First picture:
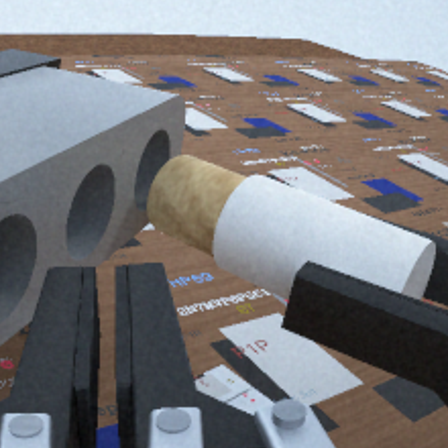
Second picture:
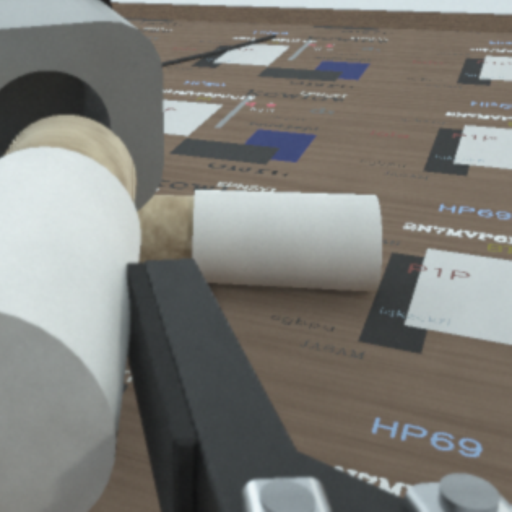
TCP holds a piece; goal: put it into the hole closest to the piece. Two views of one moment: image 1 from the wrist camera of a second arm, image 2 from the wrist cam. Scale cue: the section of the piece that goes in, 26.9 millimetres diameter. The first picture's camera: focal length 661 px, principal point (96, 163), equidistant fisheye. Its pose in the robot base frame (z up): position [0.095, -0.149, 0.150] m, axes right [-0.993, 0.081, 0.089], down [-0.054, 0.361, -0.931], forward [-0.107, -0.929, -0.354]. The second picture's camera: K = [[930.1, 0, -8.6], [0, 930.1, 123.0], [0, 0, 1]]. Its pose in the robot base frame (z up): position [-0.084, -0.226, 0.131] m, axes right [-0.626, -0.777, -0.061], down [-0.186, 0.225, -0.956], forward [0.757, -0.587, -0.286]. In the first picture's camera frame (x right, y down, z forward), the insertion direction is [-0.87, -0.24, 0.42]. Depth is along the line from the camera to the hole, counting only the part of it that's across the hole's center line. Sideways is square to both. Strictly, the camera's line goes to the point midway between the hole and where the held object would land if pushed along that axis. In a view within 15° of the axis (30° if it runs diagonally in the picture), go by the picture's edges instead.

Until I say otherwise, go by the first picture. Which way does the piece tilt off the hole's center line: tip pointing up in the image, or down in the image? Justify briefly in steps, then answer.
Tip at (172, 192)
50 mm back along its center line: (302, 248)
If it were straight, that would be at (318, 233)
The difference has a component of 17.1 px down in the image
At about 3.33 px/mm, that's 17.1 / 3.33 = 5.1 mm
Its back end leans asin(5.1 / 50) = 6° that way, so its tip points up in the image
Answer: Up
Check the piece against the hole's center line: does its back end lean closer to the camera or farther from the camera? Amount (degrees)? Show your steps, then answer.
If it were straight, the piece would be seen about 72° from end-on
It's seen about 57° from end-on
Its back end leans 72 - 57 = 15° closer to the camera, so its tip points farther from the camera
Answer: Closer, 15°
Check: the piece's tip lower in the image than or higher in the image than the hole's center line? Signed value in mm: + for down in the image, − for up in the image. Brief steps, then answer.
Tip at (172, 192), hole at (153, 170)
Gap along the axis ≈ 6.5 mm
Pushed straight in, it lands at (154, 187)
Its miss has a component of 16.0 px down in the image
Scale that way ≈ 3.03 px/mm
Offset = 16.0 / 3.03 = 5.3 mm
Answer: +5.3
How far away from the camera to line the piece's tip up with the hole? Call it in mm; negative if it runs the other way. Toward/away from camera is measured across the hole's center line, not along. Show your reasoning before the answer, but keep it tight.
The first picture: tip at (172, 192), hole at (153, 170)
The second picture: tip at (69, 177), hole at (45, 135)
Let g be the gap along the axis, d the offset away from the first picture's camera, and s the offset downward in the first picture
s ≈ 5.3 mm
In the first picture it looks 8.2 mm out along the axis: 0.94 g + 0.34 d = 8.2
In the second picture it looks 0.4 mm across the axis (right is positive): 0.7 d - 0.72 s = 0.4
Solving: g = 6.5 mm, d = 6.0 mm
Answer: -6.0
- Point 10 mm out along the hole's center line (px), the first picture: (181, 178)
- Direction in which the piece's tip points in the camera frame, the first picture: [-0.70, -0.30, 0.65]
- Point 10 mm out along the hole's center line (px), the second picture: (52, 150)
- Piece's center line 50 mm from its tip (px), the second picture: (28, 289)
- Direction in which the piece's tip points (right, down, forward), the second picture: [0.20, -0.28, 0.94]
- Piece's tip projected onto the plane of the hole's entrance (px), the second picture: (63, 167)
